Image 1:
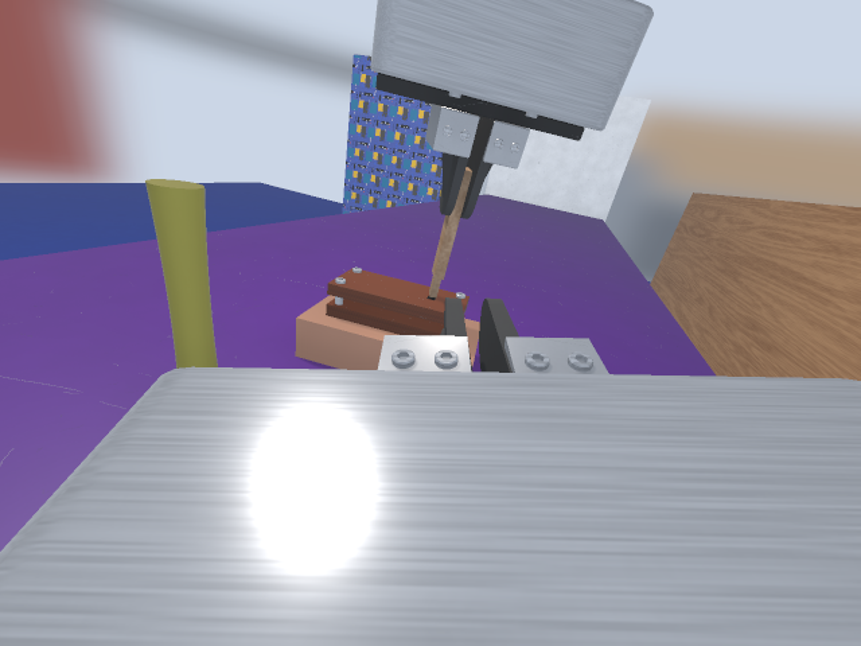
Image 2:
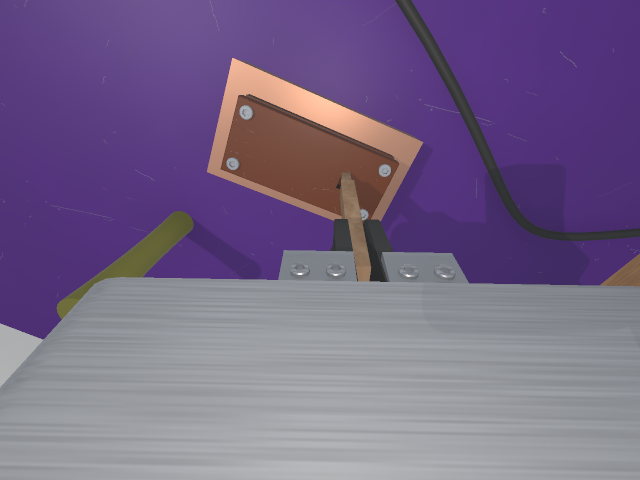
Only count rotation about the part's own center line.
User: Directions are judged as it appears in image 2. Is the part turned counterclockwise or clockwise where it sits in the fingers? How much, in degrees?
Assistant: 0°
